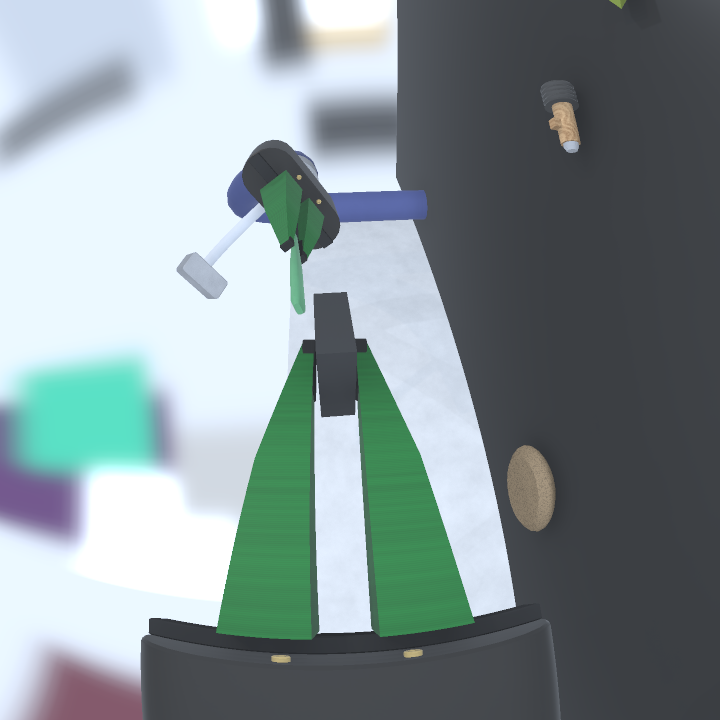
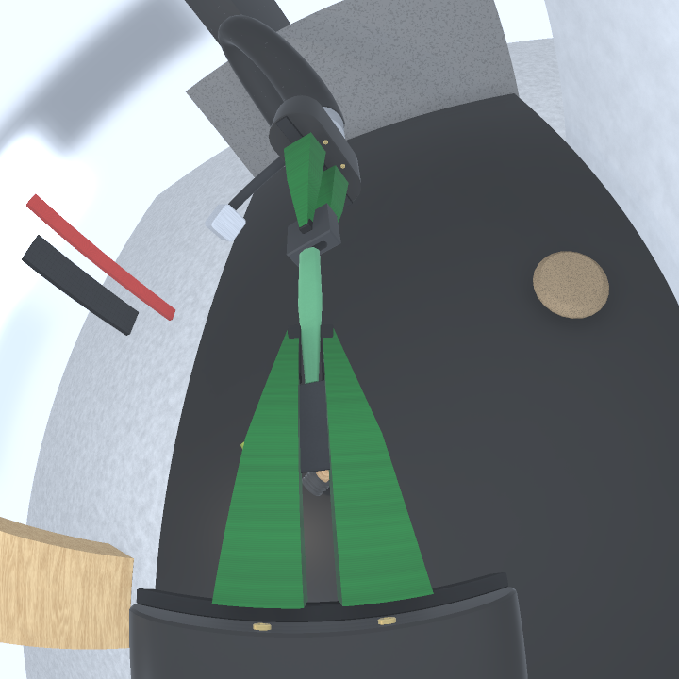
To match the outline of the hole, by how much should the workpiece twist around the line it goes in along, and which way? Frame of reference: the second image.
Anticlockwise, 17°.
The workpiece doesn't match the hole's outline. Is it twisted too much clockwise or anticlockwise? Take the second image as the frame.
clockwise
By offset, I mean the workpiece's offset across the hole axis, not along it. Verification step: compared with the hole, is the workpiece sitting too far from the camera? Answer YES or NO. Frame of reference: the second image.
NO
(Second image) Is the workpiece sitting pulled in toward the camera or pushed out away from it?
Pulled in toward the camera, 16 mm.
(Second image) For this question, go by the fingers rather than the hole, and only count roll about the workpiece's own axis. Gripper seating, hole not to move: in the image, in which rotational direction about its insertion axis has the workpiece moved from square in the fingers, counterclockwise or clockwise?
Counterclockwise
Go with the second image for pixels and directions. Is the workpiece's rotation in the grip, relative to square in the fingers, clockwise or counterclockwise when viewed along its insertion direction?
Counterclockwise
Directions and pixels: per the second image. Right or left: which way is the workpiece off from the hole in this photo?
It's off to the left.
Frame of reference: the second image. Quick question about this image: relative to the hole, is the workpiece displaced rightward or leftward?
It's displaced leftward.
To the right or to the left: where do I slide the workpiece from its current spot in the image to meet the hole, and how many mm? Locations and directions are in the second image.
To the right, 6 mm
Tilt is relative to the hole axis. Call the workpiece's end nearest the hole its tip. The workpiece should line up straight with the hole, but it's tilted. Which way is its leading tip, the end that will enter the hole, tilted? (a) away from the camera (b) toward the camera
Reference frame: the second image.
a
